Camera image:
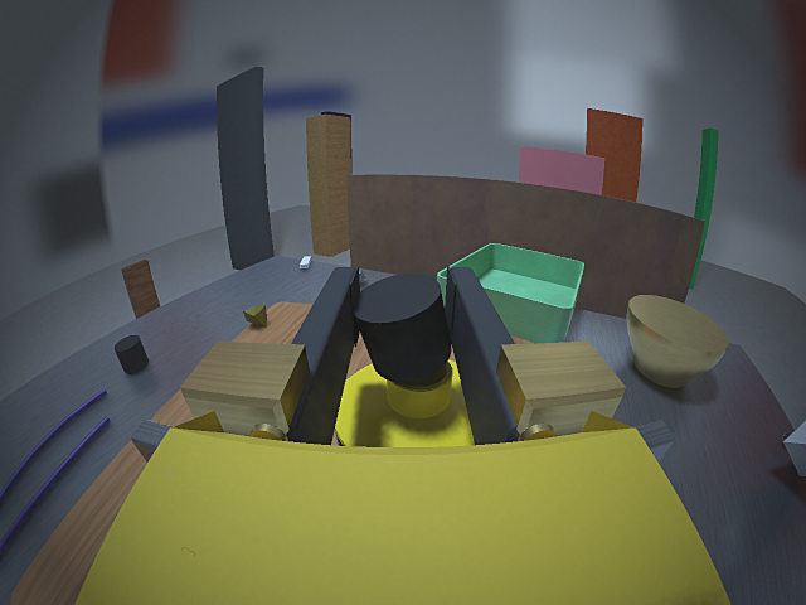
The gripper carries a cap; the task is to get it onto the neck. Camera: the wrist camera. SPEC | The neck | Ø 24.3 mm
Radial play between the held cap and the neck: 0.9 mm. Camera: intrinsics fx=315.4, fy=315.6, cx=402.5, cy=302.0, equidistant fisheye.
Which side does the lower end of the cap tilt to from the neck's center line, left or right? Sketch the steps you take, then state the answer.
Lower end at (411, 353)
20 mm back along its center line: (398, 307)
If it were straight, that would be at (412, 303)
The difference has a component of 13.3 px left
At about 3.06 px/mm, that's 13.3 / 3.06 = 4.3 mm
Its top leans asin(4.3 / 20) = 12° that way, so its lower end points right
Answer: right

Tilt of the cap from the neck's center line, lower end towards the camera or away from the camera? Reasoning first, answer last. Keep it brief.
Lower end at (411, 353)
20 mm back along its center line: (398, 307)
If it were straight, that would be at (412, 303)
The difference has a component of 3.1 px towards the camera
At about 1.35 px/mm, that's 3.1 / 1.35 = 2.3 mm
Its top leans asin(2.3 / 20) = 7° that way, so its lower end points away from the camera
Answer: away

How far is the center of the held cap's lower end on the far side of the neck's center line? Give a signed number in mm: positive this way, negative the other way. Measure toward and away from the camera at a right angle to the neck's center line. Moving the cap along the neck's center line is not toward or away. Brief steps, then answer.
Lower end at (411, 353), neck at (419, 368)
Gap along the axis ≈ 5.3 mm
Pushed straight on, it lands at (411, 365)
Its miss has a component of 3.1 px away from the camera
Scale that way ≈ 1.64 px/mm
Offset = 3.1 / 1.64 = 1.9 mm
Answer: 1.9
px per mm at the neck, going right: 2.8
